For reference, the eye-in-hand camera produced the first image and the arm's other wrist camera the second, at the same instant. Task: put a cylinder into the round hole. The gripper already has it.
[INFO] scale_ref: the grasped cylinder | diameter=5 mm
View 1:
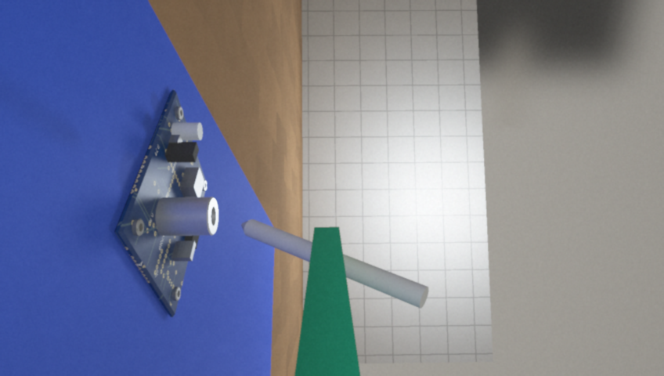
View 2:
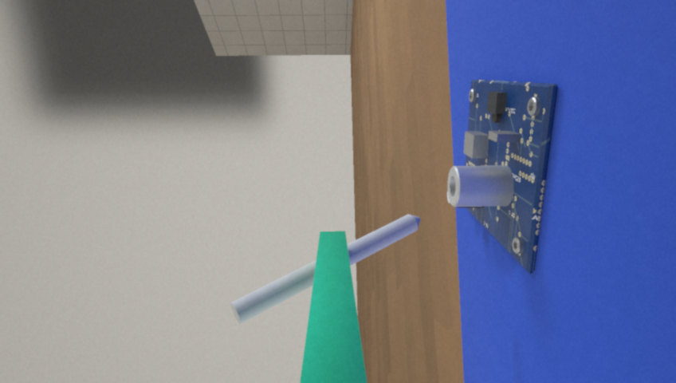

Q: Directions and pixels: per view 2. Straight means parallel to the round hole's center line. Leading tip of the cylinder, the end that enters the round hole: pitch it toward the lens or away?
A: Toward the lens

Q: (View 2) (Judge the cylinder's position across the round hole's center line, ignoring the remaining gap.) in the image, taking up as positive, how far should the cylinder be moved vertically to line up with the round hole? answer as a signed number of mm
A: +9.0 mm

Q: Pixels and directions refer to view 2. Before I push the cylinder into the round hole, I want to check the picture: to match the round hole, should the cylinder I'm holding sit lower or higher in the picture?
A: higher

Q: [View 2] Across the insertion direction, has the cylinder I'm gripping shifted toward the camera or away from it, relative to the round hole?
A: It has shifted toward the camera.

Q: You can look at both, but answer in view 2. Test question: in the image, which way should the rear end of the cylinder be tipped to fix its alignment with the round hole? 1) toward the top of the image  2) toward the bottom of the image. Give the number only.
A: 1
